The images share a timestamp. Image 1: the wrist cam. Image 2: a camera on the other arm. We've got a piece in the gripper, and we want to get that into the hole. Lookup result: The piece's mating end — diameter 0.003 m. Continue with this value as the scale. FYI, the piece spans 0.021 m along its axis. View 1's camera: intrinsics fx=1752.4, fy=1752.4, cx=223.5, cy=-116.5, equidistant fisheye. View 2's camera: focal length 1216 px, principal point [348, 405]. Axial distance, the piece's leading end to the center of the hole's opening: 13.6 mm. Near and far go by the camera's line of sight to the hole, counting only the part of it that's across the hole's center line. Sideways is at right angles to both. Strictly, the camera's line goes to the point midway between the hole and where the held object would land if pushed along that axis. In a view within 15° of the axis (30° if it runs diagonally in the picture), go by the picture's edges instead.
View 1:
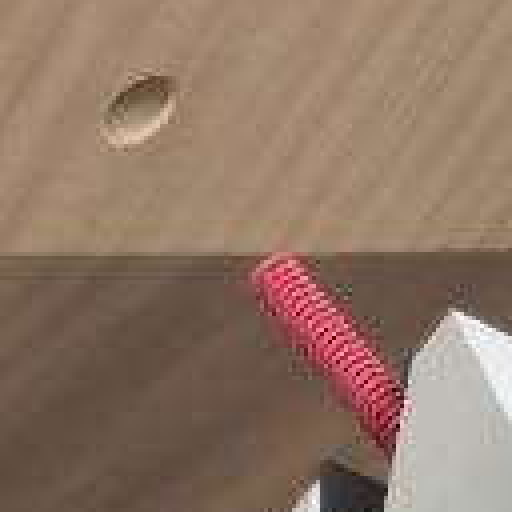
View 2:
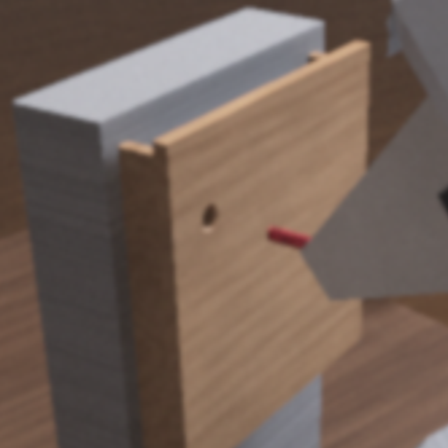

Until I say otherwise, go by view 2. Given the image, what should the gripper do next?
It's lined up and straight, so guide it straight in.
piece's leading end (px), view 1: [270, 271]
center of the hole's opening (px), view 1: [140, 110]
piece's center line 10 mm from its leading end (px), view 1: [377, 403]
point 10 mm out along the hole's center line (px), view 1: [234, 226]
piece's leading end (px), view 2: [270, 233]
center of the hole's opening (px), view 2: [210, 217]
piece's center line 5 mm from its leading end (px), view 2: [293, 239]
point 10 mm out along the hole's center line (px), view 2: [254, 229]
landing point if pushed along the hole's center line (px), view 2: [209, 217]
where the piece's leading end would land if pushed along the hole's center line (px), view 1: [140, 111]
